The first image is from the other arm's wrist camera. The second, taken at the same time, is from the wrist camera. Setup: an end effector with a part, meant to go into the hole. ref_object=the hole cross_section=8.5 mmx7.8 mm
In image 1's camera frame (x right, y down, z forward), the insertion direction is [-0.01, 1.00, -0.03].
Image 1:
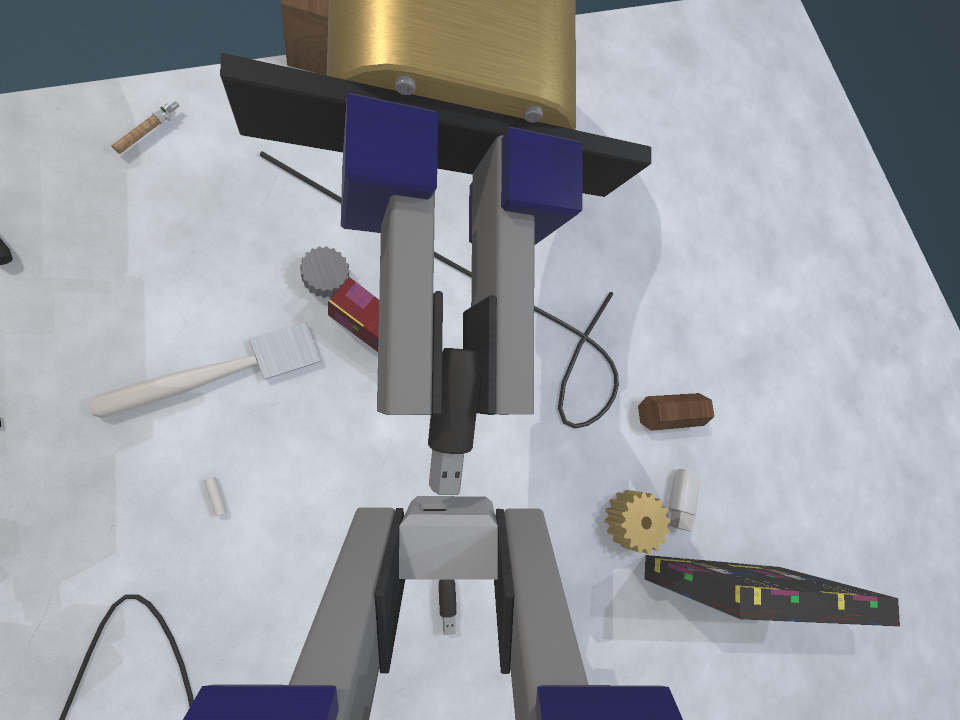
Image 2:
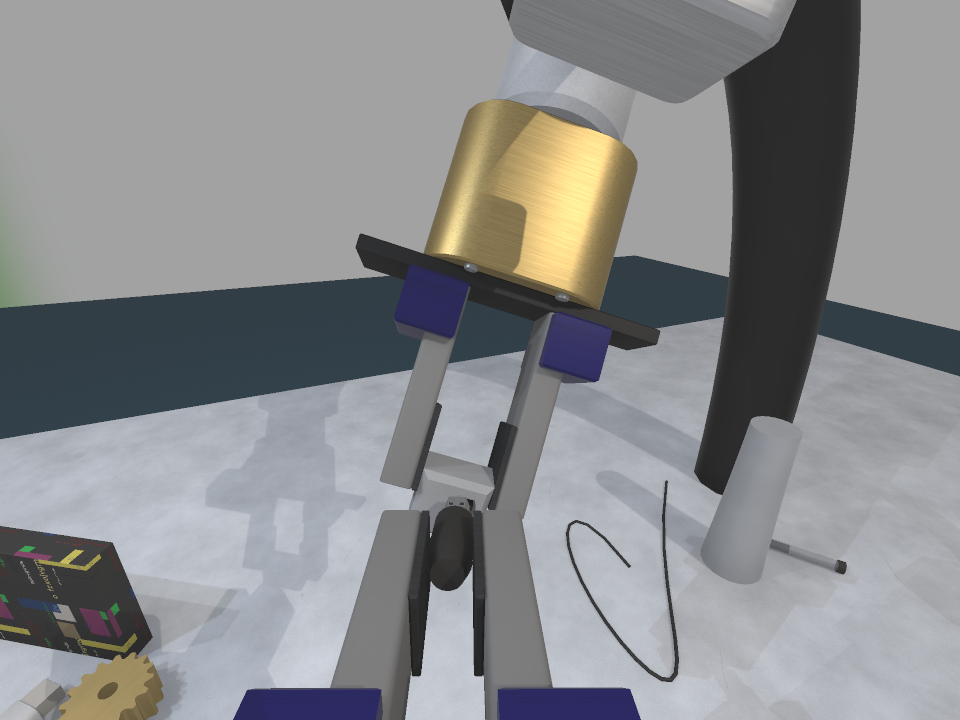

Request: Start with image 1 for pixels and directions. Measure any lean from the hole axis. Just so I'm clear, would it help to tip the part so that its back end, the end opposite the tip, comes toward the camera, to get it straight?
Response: No

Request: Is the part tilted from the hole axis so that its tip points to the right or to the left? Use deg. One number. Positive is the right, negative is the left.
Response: -5

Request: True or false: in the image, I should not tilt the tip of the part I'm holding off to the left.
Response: True

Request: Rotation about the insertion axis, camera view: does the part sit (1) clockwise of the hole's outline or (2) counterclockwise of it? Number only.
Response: 2

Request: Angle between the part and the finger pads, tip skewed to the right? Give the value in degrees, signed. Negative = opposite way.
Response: -3

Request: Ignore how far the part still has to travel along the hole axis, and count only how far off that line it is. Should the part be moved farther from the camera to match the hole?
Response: Yes
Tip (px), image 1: (445, 490)
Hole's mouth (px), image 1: (434, 507)
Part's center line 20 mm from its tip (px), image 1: (453, 418)
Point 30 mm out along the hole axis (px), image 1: (436, 400)
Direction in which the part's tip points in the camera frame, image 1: [-0.11, 0.99, 0.10]
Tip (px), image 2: (457, 506)
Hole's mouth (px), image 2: (463, 507)
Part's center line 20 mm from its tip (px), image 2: (452, 536)
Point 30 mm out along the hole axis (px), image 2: (463, 569)
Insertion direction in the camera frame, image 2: [-0.02, -0.29, 0.96]
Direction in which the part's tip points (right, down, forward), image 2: [0.03, -0.13, 0.99]
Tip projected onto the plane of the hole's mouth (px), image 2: (457, 497)
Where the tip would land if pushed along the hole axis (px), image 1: (445, 510)

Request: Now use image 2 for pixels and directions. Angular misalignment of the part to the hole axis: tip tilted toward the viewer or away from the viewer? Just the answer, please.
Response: Away

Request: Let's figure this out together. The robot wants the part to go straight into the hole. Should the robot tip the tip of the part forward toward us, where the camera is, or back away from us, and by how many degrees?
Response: Forward toward us, 9 degrees.
